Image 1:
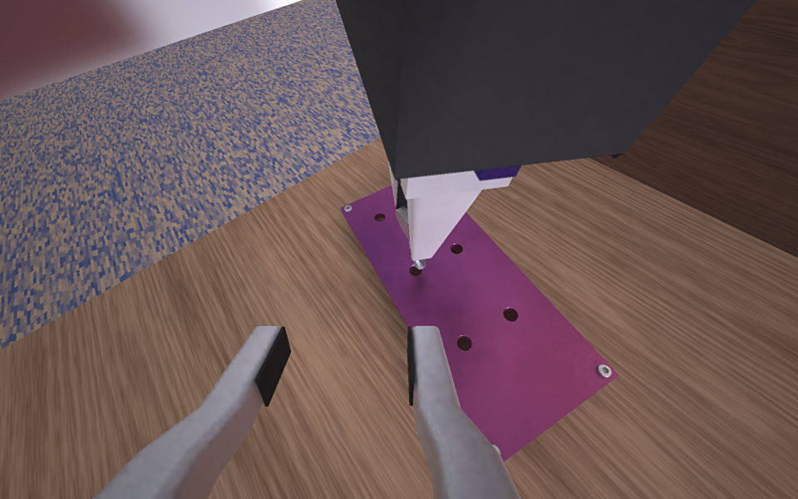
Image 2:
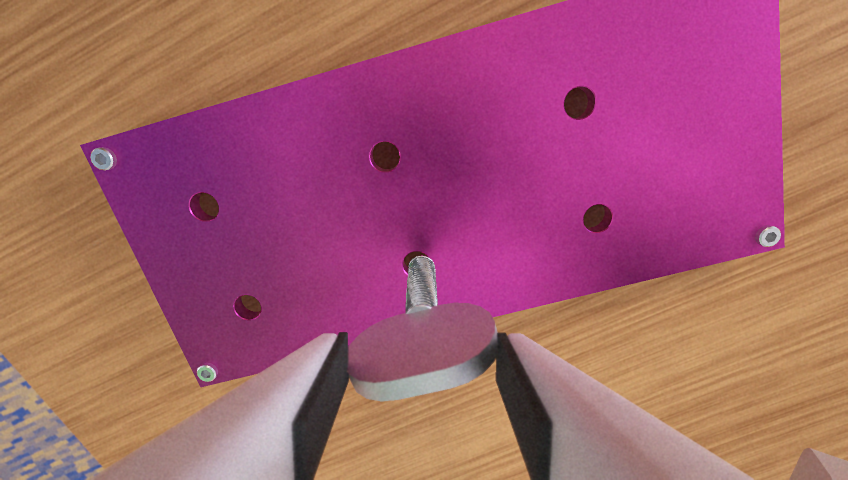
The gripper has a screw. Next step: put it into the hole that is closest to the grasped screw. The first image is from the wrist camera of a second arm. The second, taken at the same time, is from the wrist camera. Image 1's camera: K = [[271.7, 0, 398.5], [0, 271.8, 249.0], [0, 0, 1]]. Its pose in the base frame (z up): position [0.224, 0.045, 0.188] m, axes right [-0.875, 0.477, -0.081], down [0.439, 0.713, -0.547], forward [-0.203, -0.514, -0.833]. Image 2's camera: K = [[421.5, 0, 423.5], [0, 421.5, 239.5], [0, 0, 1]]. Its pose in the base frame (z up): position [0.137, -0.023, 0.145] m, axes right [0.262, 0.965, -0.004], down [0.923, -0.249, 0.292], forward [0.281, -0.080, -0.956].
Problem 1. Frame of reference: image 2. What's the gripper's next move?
Tilt the screw's rear end 5 degrees closer to the camera, pivoting on its tip. Shift the screw 1.6 mm left and 3.0 mm farther from the camera. Then slide it straight in.
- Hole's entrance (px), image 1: [415, 270]
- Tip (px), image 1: [420, 264]
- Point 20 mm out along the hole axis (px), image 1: [414, 255]
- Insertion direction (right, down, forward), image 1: [0.08, 0.55, 0.83]
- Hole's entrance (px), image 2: [416, 264]
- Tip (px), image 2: [421, 267]
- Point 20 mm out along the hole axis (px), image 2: [415, 290]
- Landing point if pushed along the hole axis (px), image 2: [422, 255]
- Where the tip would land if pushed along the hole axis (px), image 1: [420, 271]
